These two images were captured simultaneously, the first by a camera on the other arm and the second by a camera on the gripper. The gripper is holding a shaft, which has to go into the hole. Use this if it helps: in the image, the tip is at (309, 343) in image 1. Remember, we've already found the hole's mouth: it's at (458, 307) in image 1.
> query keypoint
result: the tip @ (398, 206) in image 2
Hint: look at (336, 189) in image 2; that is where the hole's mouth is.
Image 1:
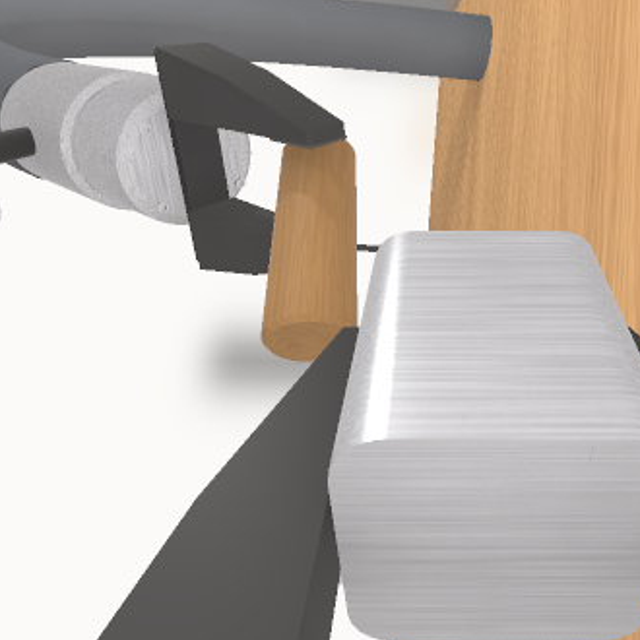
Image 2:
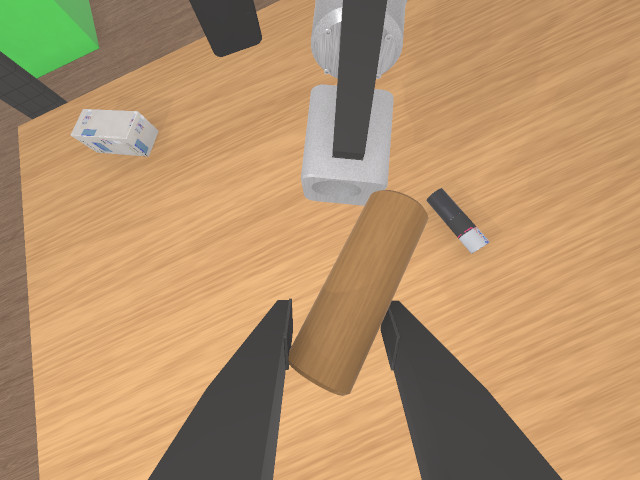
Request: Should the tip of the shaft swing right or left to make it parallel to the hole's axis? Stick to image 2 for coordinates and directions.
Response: left

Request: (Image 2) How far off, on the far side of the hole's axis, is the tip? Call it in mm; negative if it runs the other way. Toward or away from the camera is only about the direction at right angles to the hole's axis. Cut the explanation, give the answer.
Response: -39.6

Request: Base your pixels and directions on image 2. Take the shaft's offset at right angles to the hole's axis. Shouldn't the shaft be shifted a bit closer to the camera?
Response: No

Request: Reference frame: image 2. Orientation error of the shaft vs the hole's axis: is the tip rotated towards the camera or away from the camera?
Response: away

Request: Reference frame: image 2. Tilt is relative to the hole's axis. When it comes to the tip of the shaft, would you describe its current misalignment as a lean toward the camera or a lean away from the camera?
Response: Away

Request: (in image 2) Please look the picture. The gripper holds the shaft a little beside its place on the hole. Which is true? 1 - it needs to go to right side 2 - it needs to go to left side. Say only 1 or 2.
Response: 2

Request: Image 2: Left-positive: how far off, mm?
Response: -33.3 mm
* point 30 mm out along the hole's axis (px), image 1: (456, 243)
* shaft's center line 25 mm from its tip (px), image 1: (313, 273)
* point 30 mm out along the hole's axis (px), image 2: (331, 237)
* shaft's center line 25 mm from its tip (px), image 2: (376, 253)
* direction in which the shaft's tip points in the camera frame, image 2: [0.47, -0.85, 0.24]
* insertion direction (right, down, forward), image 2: [0.10, -0.98, 0.14]
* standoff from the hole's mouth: 19.7 mm
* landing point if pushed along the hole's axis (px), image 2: (401, 165)
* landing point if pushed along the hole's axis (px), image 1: (293, 393)

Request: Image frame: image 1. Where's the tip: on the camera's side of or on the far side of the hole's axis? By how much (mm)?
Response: 36.1 mm to the far side

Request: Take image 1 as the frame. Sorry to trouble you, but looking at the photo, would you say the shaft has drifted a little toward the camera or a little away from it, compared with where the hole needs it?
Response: away
